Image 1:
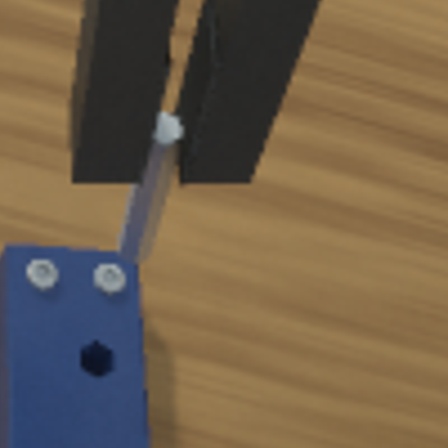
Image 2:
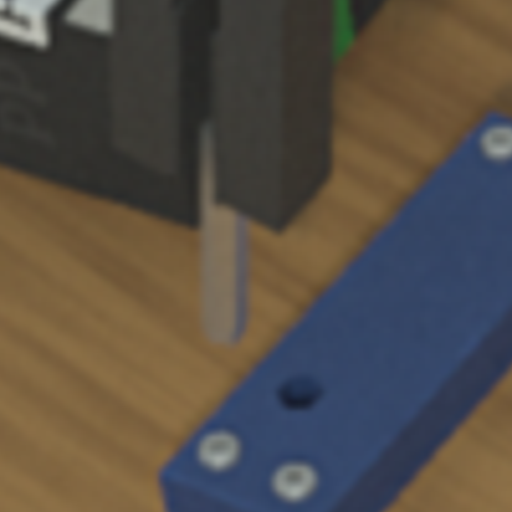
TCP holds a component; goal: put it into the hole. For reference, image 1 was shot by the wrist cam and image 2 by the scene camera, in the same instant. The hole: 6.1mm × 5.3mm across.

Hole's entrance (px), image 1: (97, 359)
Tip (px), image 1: (133, 250)
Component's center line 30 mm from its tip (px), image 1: (159, 151)
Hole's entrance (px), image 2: (300, 392)
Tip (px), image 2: (224, 330)
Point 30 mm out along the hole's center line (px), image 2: (268, 208)
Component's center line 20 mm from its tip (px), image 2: (224, 218)
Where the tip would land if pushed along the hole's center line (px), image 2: (244, 443)
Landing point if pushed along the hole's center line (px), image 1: (100, 297)
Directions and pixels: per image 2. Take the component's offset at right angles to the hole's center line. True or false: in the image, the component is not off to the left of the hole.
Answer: False
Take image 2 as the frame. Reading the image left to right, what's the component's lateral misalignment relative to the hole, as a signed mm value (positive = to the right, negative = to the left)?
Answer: -7 mm
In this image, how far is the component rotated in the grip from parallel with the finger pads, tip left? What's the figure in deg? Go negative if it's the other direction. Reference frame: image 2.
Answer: 0.0
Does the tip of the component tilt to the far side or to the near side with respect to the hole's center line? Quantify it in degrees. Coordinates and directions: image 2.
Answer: Far side, 7.6°
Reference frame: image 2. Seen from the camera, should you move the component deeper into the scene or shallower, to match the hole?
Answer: Deeper
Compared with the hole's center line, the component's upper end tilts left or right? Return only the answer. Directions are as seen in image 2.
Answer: Right
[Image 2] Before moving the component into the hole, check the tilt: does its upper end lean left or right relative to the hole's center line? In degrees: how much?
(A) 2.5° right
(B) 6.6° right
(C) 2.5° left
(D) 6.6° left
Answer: B
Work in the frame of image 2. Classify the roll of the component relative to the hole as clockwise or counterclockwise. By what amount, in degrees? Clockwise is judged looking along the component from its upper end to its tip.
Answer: Can't tell exactly from this view: probably between 27.0° clockwise and 4.0° counterclockwise. A closer look or another angle would help.
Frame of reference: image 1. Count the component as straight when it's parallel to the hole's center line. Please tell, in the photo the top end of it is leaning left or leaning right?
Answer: left
